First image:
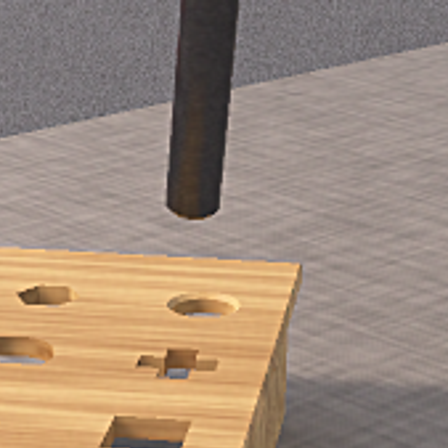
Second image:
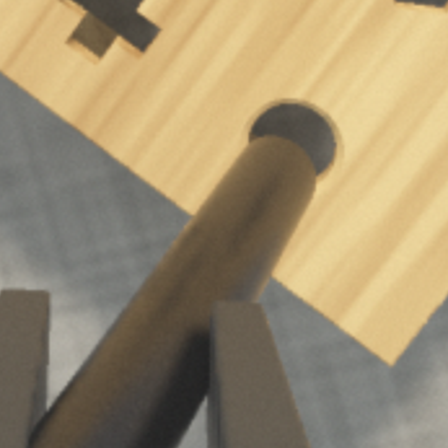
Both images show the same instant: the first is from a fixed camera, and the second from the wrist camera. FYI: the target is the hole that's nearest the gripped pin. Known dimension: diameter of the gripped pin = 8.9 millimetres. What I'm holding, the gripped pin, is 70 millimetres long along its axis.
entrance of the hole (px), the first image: (203, 304)
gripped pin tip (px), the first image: (192, 210)
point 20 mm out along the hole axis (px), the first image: (204, 186)
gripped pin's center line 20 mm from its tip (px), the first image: (202, 90)
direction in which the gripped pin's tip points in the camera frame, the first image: [-0.09, 0.75, 0.65]
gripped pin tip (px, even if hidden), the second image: (277, 174)
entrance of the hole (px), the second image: (291, 149)
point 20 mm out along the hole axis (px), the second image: (288, 212)
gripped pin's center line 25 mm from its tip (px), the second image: (218, 265)
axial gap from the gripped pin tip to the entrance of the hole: 16.8 mm
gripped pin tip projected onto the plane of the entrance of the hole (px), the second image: (280, 125)
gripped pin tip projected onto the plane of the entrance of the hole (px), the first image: (192, 309)
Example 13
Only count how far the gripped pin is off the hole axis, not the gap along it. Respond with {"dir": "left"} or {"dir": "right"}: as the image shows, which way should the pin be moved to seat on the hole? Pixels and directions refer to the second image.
{"dir": "right"}
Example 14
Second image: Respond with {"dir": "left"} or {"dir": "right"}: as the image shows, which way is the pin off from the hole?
{"dir": "left"}
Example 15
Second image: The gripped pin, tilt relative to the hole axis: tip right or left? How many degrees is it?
right, 10.7 degrees
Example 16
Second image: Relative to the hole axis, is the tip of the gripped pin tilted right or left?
right
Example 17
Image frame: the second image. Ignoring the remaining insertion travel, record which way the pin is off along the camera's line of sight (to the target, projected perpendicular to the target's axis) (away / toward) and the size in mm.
Toward, 2.8 mm
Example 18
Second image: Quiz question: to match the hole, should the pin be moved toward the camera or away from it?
Away from it
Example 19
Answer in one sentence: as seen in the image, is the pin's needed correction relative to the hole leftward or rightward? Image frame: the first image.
Its needed correction is rightward.
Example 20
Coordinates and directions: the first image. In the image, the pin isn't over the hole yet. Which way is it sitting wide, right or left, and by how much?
Left, 2.0 mm
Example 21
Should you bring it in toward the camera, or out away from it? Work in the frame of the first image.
Out away from it
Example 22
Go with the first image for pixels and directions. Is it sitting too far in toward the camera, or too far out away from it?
Too far in toward the camera
